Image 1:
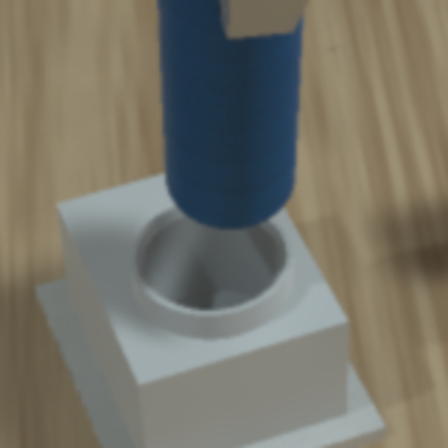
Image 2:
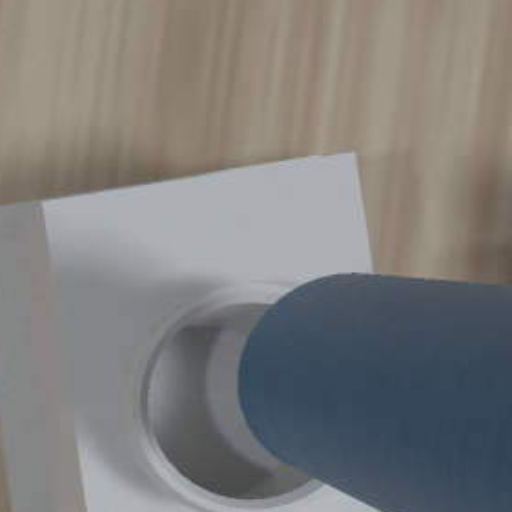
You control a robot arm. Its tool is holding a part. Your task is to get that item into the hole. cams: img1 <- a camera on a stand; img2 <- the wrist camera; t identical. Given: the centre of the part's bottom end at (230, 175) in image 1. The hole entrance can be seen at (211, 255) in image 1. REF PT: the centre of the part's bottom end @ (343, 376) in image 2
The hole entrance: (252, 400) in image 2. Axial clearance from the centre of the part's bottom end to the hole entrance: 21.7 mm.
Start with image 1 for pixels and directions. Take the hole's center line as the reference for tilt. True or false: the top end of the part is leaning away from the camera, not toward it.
False
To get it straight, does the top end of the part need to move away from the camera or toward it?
Away
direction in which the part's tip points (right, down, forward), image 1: [0.01, 0.52, 0.85]
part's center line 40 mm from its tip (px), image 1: (230, 57)
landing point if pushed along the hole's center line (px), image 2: (289, 391)
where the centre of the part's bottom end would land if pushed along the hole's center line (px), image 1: (233, 246)
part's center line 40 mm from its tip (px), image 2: (475, 413)
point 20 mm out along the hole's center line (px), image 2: (298, 387)
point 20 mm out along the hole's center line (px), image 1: (207, 189)
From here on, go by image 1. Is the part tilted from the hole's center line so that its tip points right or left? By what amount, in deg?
left, 2 deg
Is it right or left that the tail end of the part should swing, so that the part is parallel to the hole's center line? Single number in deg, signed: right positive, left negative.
-2
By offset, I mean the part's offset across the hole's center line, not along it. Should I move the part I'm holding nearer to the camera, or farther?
I should move it nearer.
